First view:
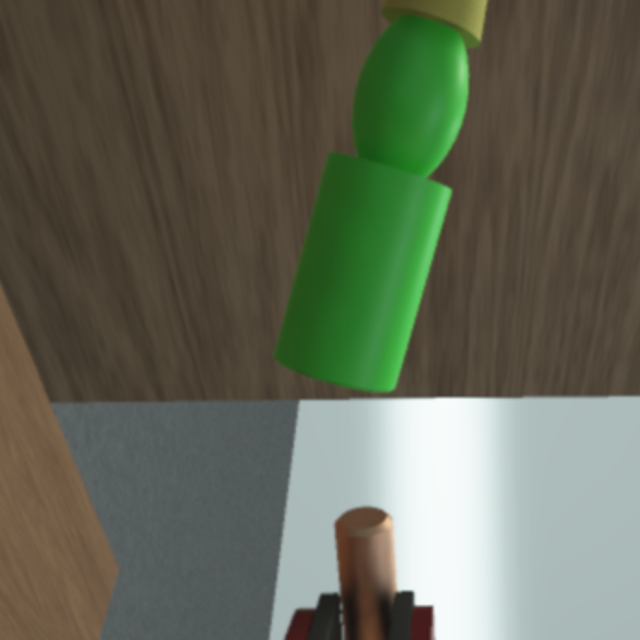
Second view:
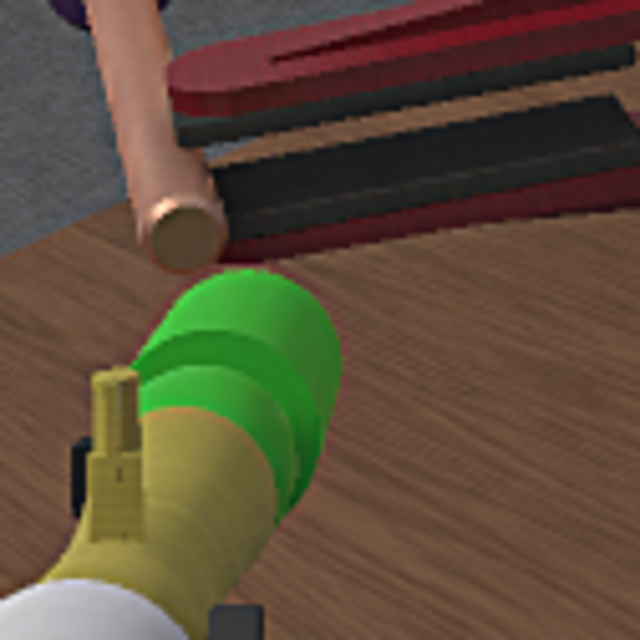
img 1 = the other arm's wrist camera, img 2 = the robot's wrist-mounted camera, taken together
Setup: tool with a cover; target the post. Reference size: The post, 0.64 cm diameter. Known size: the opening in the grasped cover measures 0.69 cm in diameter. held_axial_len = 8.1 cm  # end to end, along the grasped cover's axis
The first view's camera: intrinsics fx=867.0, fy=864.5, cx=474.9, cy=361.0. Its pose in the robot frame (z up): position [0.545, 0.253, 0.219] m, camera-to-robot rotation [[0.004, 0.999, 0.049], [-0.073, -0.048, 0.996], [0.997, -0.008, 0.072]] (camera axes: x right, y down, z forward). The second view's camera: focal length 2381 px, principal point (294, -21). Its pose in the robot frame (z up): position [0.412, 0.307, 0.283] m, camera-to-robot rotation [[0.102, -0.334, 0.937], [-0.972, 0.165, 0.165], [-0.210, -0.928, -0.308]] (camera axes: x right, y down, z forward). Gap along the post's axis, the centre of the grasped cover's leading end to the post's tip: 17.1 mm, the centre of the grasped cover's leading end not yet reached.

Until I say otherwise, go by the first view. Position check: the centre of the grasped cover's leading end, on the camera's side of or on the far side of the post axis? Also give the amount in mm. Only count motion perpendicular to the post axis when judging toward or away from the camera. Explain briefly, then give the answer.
The first view: leading end at (334, 373), post at (363, 517)
The second view: leading end at (249, 362), post at (185, 238)
Let g be the gap along the axis, d the offset away from the first view's camera, and s the offset to the right in the first view
s ≈ -1.9 mm
In the first view it looks 14.3 mm out along the axis: 0.89 g + 0.46 d + 0.01 s = 14.3
In the second view it looks 1.8 mm across the axis (right is positive): -1.0 d - 0.07 s = 1.8
Solving: g = 17.0 mm, d = -1.7 mm
Final answer: 1.7 mm to the camera's side

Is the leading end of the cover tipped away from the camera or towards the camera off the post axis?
Towards

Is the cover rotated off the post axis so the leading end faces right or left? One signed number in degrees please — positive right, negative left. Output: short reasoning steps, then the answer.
Leading end at (334, 373)
30 mm back along its center line: (416, 76)
If it were straight, that would be at (308, 55)
The difference has a component of 109.3 px right
At about 10.87 px/mm, that's 109.3 / 10.87 = 10.1 mm
Its back end leans asin(10.1 / 30) = 20° that way, so its leading end points left
Final answer: -20

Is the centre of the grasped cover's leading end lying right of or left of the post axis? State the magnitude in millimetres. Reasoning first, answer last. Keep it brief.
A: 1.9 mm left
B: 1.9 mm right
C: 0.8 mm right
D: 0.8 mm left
Leading end at (334, 373), post at (363, 517)
Gap along the axis ≈ 17.1 mm
Pushed straight on, it lands at (346, 526)
Its miss has a component of 17.7 px left
Scale that way ≈ 9.49 px/mm
Offset = 17.7 / 9.49 = 1.9 mm
Final answer: A
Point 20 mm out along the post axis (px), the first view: (350, 339)
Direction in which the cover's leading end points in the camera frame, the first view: [-0.28, 0.95, 0.10]
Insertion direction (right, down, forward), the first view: [0.03, 0.95, 0.31]
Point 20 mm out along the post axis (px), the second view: (221, 368)
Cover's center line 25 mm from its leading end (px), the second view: (204, 454)
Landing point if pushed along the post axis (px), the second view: (215, 251)
